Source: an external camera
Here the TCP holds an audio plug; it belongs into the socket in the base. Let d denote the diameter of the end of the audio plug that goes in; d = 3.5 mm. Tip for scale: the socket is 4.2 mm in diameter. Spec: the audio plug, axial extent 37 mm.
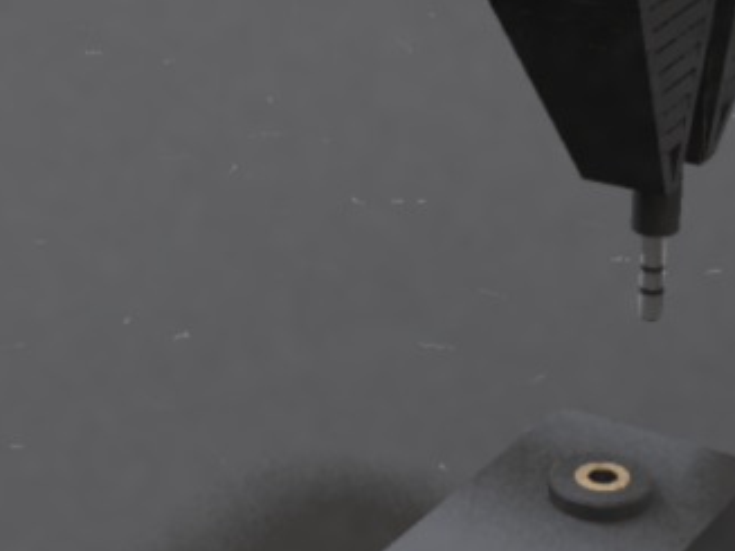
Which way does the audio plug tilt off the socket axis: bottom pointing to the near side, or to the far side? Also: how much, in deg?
0.0°

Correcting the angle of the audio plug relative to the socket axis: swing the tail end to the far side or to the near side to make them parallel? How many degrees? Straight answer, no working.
0.0°

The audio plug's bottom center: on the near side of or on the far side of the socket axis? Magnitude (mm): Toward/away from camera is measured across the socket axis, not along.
31.0 mm to the far side

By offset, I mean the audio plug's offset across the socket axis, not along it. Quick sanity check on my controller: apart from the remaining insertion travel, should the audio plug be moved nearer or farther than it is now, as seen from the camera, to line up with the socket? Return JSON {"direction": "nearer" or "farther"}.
{"direction": "nearer"}

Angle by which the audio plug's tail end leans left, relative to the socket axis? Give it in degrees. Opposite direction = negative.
0.0

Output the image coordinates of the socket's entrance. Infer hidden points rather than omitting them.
[602, 476]

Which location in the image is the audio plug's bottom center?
[649, 317]

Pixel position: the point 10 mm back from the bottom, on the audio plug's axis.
[653, 253]

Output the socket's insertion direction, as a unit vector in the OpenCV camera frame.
[-0.06, 0.87, 0.49]

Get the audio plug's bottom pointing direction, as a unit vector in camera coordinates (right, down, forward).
[-0.06, 0.87, 0.49]

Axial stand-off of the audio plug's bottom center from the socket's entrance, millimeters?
8.8 mm

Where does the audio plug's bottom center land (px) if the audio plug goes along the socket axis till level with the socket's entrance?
[646, 371]
